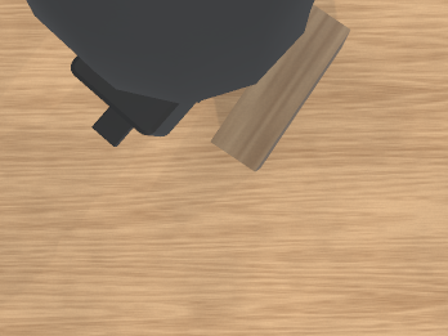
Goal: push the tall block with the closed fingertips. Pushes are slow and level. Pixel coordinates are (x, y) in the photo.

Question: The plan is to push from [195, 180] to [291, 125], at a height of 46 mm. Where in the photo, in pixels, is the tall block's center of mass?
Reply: [281, 91]

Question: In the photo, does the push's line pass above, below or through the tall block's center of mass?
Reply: Below it

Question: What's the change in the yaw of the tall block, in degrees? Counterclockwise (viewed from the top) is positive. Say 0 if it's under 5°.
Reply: 13
